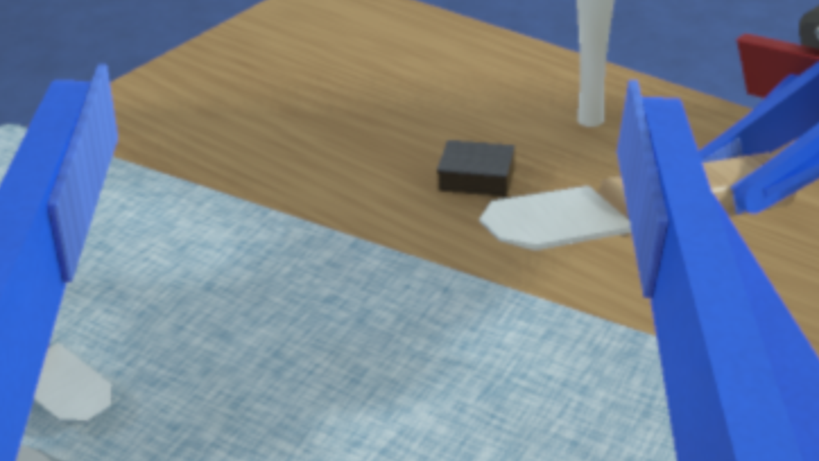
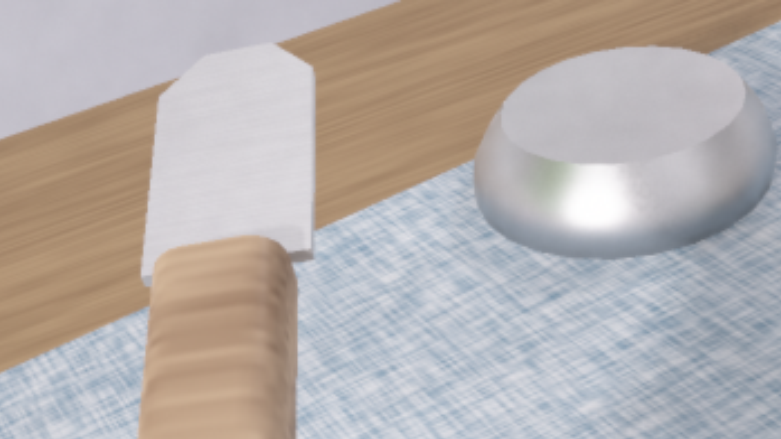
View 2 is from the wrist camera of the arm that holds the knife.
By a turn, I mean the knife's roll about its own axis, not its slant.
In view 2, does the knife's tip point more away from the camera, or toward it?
Away

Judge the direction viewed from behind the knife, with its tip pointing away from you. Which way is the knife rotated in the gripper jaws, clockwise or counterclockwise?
Counterclockwise

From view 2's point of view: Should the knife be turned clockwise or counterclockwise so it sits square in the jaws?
Clockwise
